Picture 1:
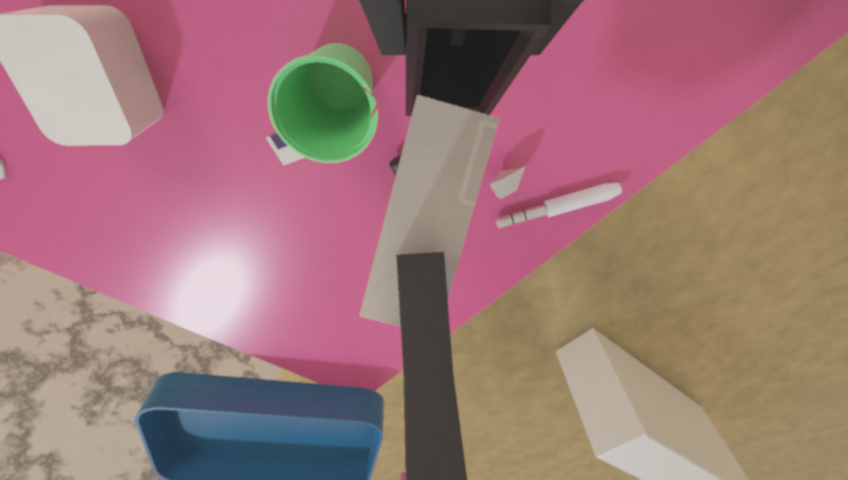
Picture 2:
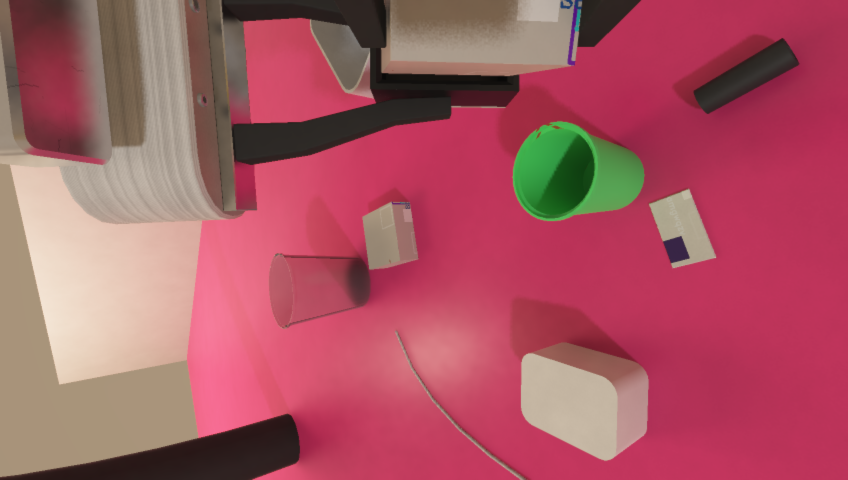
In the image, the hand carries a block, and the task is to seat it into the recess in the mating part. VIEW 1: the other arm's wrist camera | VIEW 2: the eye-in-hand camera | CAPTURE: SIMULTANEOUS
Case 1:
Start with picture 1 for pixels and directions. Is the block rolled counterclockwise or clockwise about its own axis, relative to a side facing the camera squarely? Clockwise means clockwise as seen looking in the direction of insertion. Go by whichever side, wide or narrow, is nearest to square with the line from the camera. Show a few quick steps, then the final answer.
Across its leading end, its midline runs from [417, 115] to [481, 134]
Square to the camera, that would run from [417, 116] to [481, 133]
So it's rolled about 2° clockwise
So: Clockwise
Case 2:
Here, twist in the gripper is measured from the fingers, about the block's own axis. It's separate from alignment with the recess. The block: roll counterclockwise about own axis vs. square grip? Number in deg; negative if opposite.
-1
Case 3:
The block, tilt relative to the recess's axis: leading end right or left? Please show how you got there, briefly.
Leading end at [449, 125]
30 mm back along its center line: [420, 231]
If it were straight, that would be at [449, 235]
The difference has a component of 29.7 px left
At about 3.63 px/mm, that's 29.7 / 3.63 = 8.2 mm
Its rear end leans asin(8.2 / 30) = 16° that way, so its leading end points right
So: Right
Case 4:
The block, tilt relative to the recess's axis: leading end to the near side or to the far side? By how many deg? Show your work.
If it were straight, the block would be seen about 73° from end-on
It's seen about 80° from end-on
Its rear end leans 80 - 73 = 7° to the far side, so its leading end points to the near side
So: Near side, 7°
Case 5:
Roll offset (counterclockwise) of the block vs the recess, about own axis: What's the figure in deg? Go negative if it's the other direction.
1
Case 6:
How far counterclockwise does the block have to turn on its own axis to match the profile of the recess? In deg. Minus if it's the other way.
-1
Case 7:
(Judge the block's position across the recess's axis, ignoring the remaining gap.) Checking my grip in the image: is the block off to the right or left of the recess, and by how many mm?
Left, 2.6 mm
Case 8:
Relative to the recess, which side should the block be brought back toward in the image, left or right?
Right
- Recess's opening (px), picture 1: [459, 82]
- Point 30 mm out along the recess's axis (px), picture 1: [459, 193]
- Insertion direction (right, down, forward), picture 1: [0.00, -1.00, 0.01]
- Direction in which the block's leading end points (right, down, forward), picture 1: [0.26, -0.96, -0.11]
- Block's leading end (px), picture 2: [447, 47]
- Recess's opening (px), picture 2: [445, 52]
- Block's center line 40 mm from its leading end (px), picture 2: [477, 29]
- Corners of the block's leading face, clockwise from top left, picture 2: [380, 16], [513, 21], [509, 75], [381, 73]
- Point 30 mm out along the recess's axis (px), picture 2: [451, 14]
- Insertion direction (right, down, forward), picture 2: [-0.01, -0.08, 1.00]
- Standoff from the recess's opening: 11.5 mm
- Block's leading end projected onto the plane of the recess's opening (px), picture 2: [445, 59]
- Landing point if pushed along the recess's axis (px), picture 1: [449, 82]
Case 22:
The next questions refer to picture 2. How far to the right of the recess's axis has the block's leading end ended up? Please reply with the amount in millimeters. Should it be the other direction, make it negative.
0.5
